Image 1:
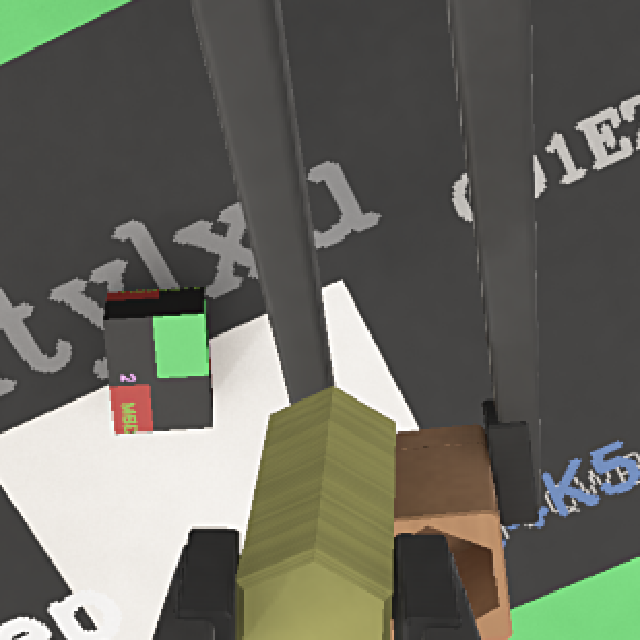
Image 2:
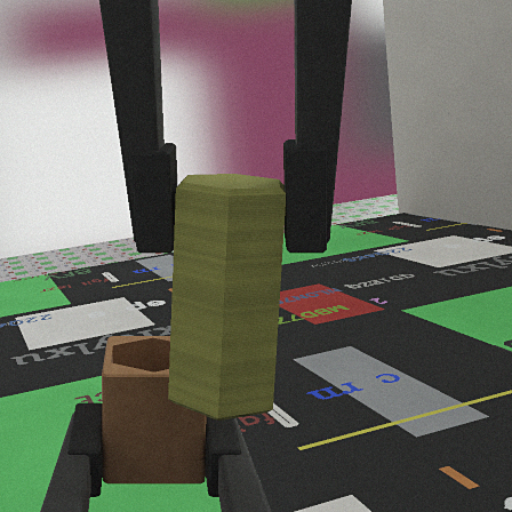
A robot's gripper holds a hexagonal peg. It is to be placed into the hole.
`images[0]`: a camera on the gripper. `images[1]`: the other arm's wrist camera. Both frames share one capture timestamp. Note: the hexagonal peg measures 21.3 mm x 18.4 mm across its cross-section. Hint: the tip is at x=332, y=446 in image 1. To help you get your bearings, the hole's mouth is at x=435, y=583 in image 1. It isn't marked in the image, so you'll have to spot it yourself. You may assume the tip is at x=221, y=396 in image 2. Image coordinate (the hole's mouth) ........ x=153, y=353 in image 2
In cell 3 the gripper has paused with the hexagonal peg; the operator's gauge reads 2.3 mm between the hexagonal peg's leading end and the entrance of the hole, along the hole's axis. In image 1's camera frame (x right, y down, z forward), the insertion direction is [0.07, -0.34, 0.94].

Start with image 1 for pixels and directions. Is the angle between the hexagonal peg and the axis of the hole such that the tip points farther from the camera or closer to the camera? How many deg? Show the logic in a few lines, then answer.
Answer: If it were straight, the hexagonal peg would be seen about 34° from end-on
It's seen about 32° from end-on
Its tail end leans 34 - 32 = 2° closer to the camera, so its tip points farther from the camera
Final answer: 2 degrees farther
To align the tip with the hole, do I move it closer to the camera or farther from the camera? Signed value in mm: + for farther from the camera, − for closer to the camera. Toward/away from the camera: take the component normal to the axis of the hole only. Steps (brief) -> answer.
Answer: Image 1: tip at x=332, y=446, hole at x=435, y=583
Image 2: tip at x=221, y=396, hole at x=153, y=353
Let g be the gap along the axis, d the offset away from image 1's camera, and s the offset to the right in image 1
s ≈ -15.1 mm
In image 1 it looks -19.7 mm out along the axis: 0.64 g + 0.77 d + 0.04 s = -19.7
In image 2 it looks -7.5 mm out along the axis: 0.94 g + 0.34 d + 0.03 s = -7.5
Solving: g = 2.1 mm, d = -26.6 mm
Final answer: 26.6
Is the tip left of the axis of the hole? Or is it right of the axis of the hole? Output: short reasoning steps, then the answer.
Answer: Tip at x=332, y=446, hole at x=435, y=583
Gap along the axis ≈ 2.3 mm
Pushed straight in, it lands at x=332, y=437
Its miss has a component of 99.1 px left
Scale that way ≈ 6.57 px/mm
Offset = 99.1 / 6.57 = 15.1 mm
Final answer: left
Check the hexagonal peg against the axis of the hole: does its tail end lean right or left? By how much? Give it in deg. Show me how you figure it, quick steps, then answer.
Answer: Tip at x=332, y=446
30 mm back along its center line: x=318, y=574
If it were straight, that would be at x=326, y=582
The difference has a component of 7.9 px left
At about 7.97 px/mm, that's 7.9 / 7.97 = 1.0 mm
Its tail end leans asin(1.0 / 30) = 2° that way, so its tip points right
Final answer: 2 degrees left
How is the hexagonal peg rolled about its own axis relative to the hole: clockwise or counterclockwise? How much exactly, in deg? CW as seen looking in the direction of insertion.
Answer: 9 degrees clockwise
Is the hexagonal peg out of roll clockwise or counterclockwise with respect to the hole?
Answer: clockwise
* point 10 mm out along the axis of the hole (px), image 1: x=439, y=628
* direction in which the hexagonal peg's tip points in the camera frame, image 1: [0.11, -0.31, 0.95]
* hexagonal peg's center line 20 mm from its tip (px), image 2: x=226, y=291
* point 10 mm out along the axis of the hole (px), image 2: x=153, y=310
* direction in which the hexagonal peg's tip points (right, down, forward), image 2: [-0.03, 0.99, 0.16]
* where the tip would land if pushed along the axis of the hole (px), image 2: x=221, y=407
